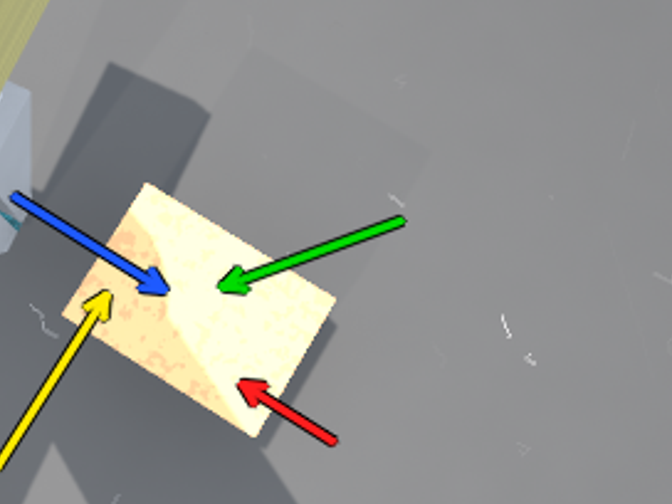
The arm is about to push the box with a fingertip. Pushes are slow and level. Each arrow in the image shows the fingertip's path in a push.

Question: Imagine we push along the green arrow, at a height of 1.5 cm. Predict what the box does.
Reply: It slides along with almost no turn.
